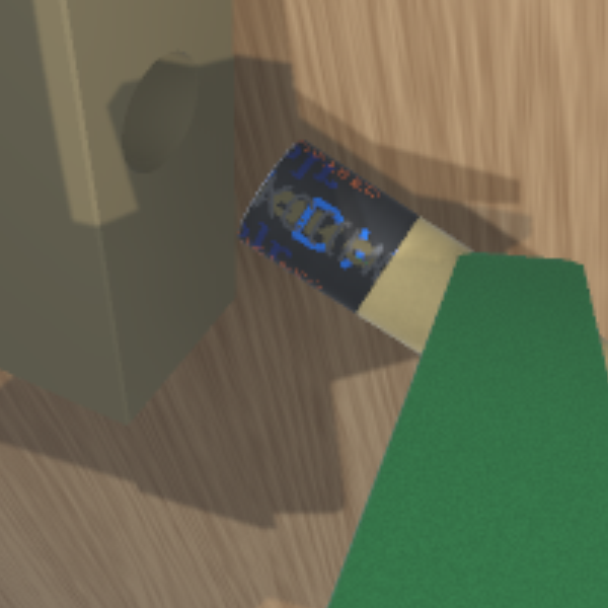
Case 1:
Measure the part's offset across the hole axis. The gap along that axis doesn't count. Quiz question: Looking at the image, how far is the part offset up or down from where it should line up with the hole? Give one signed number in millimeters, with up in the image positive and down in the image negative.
-3.0 mm
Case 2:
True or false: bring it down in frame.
False
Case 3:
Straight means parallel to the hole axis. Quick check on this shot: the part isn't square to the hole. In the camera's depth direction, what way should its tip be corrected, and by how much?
Away from the camera, 13°
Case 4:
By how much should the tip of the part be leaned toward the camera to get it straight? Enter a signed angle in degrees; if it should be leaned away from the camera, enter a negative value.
-13°
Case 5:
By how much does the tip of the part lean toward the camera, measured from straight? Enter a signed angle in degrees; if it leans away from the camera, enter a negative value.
13°
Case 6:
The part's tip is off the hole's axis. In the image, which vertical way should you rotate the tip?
Down
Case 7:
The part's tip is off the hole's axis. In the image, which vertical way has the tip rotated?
Up
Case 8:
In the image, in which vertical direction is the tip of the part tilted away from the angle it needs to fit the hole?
Up
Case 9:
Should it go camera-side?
Yes.
